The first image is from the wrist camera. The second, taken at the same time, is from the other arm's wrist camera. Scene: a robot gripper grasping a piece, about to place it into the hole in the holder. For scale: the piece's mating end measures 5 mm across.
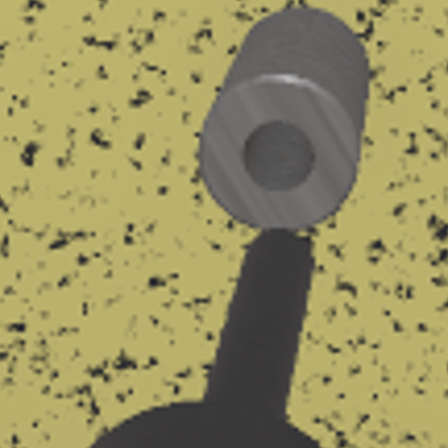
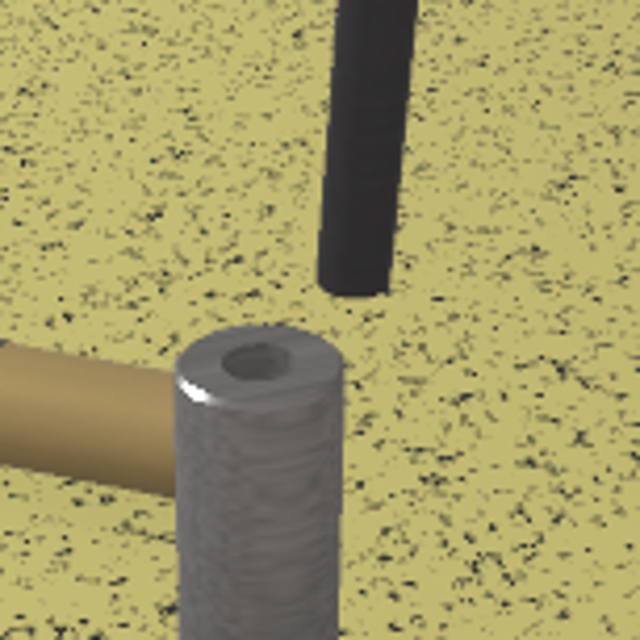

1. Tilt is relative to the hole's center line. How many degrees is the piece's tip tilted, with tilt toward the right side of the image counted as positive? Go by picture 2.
-3.1°
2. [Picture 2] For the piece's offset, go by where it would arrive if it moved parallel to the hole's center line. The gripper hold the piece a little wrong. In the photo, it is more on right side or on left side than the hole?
Right side
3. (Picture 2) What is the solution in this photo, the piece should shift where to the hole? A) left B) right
A
